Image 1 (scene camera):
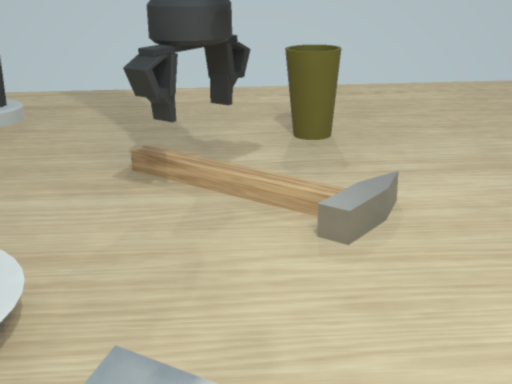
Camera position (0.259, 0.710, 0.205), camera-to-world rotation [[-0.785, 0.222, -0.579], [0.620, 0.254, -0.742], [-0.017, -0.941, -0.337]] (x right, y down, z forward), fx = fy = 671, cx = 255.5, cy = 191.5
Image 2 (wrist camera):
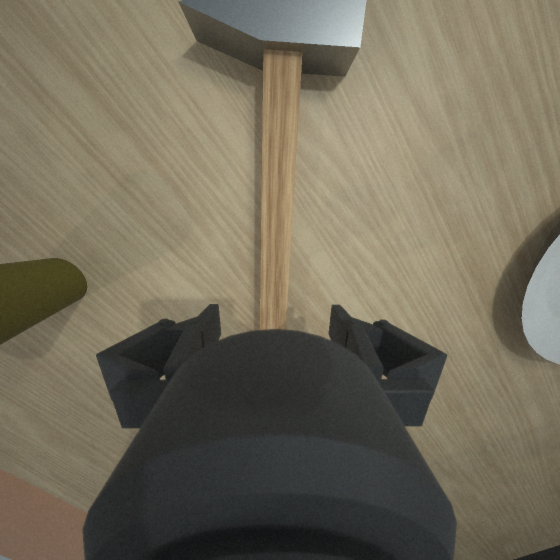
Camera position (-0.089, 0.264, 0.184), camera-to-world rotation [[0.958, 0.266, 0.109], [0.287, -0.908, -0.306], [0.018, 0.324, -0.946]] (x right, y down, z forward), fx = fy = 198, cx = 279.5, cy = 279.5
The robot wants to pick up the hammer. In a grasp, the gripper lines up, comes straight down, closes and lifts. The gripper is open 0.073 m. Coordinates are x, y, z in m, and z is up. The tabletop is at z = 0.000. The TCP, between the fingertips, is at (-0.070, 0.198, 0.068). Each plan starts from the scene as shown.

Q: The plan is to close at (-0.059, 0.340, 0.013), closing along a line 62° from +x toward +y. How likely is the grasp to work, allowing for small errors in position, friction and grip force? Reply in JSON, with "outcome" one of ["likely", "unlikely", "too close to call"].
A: {"outcome": "unlikely"}

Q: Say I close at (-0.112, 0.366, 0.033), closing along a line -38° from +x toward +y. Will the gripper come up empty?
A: Yes

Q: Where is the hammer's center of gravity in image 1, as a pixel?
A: (341, 203)

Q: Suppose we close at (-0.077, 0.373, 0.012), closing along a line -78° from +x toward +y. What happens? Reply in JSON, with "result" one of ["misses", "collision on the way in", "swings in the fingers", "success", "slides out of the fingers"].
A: {"result": "success"}

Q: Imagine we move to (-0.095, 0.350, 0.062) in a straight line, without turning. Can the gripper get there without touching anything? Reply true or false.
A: true
